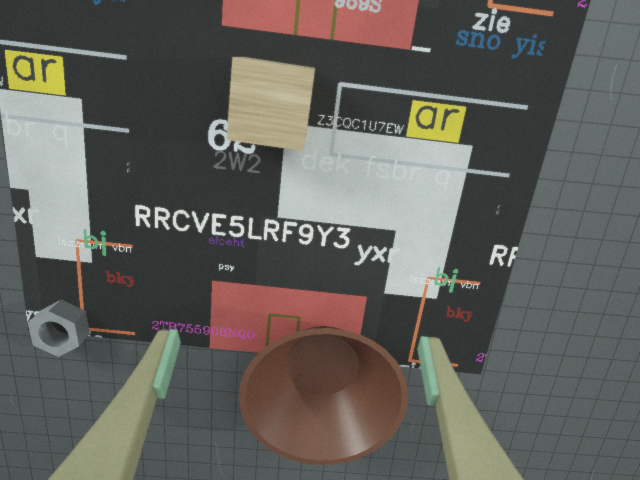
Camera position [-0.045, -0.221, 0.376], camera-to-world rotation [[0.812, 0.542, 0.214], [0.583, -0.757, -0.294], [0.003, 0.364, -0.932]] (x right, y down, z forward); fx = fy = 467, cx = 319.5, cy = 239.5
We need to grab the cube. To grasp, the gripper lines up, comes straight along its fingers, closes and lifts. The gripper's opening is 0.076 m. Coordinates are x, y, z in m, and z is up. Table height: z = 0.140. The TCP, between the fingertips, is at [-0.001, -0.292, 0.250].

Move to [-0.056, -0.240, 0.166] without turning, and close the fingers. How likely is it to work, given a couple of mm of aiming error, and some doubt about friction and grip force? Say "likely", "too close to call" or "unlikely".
likely

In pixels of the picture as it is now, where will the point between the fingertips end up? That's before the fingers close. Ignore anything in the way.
[270, 80]

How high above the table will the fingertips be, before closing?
0.026 m

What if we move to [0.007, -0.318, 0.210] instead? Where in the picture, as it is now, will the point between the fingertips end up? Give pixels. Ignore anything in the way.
[284, 339]

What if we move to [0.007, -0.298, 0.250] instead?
[308, 364]

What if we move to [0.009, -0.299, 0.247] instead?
[312, 364]

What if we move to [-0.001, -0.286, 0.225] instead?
[311, 290]

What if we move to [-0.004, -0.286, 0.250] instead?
[303, 323]

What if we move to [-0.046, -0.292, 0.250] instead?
[176, 264]

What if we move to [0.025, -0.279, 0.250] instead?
[389, 353]

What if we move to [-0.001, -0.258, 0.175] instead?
[349, 191]
